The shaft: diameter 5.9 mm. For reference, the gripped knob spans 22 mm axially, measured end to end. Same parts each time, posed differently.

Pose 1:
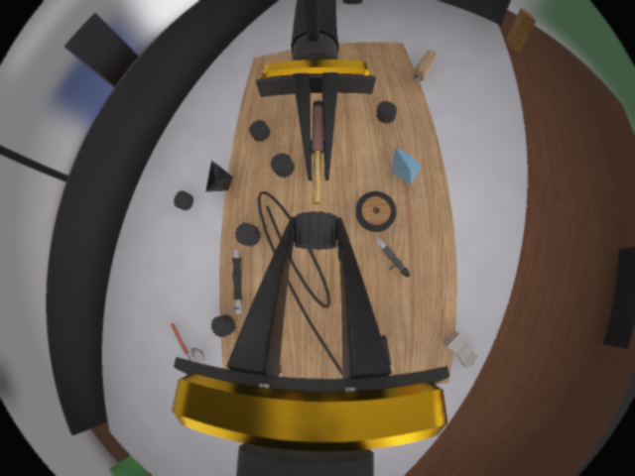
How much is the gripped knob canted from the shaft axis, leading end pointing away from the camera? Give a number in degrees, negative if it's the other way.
0
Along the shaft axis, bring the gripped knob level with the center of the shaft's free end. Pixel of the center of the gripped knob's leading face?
[316, 202]

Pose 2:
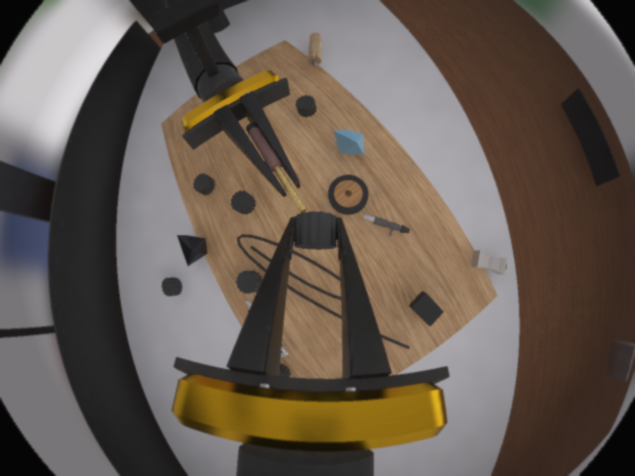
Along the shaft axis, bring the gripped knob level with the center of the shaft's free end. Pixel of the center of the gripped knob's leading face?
[310, 207]

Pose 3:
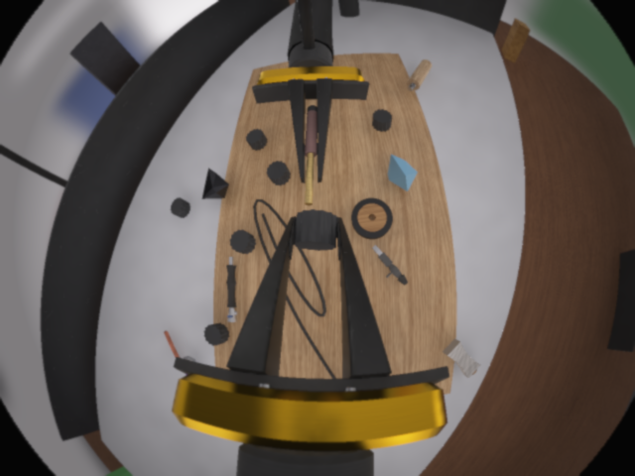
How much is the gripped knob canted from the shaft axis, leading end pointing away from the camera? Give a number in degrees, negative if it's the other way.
0
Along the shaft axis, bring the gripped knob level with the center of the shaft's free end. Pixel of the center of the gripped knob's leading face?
[317, 205]

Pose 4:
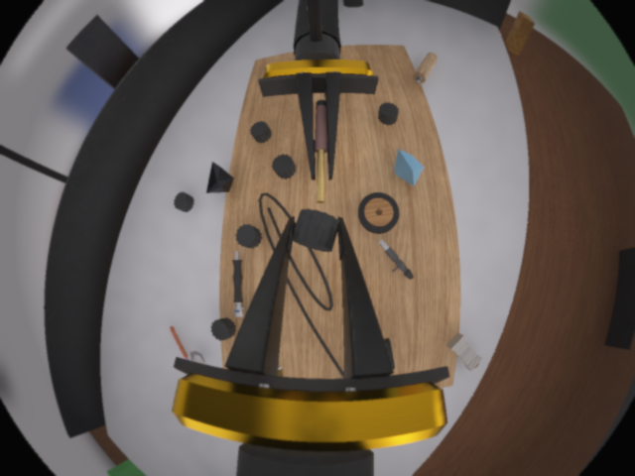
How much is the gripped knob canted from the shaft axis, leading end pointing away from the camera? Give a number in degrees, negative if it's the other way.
0
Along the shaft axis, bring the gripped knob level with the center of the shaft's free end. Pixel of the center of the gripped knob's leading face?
[320, 203]

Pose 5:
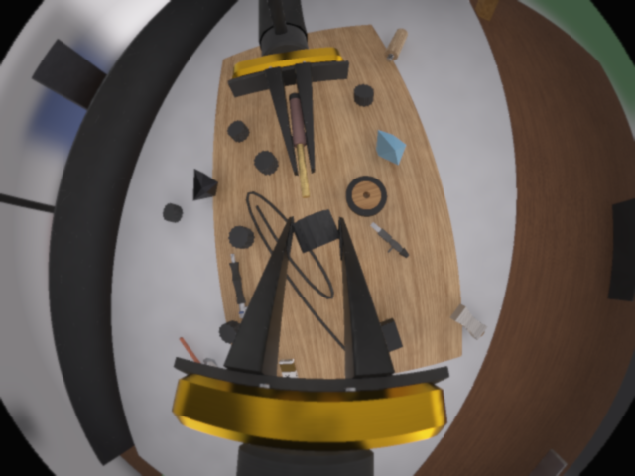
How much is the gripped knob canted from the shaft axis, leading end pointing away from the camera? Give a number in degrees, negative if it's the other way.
-5
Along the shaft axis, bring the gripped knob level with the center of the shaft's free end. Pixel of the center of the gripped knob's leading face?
[308, 198]

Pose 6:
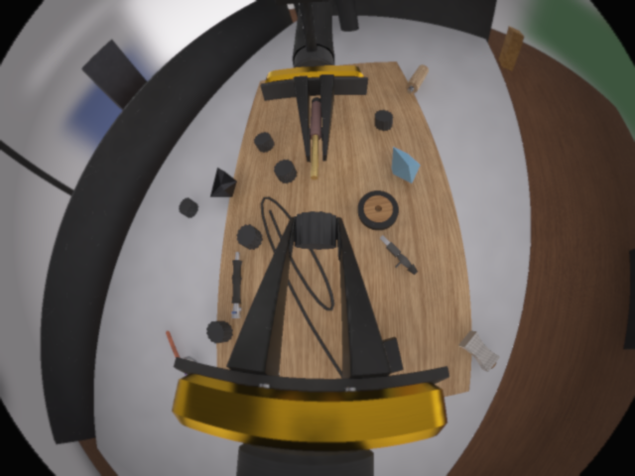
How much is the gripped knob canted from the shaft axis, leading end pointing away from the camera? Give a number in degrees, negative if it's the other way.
-10
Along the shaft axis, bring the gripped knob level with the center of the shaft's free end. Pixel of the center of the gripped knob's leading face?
[316, 184]
